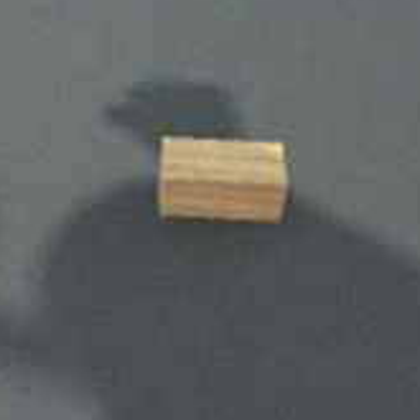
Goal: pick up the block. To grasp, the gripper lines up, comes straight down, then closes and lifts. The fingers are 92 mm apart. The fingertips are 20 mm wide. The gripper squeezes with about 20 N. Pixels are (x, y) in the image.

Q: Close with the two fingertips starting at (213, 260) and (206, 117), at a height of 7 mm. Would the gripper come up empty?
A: No
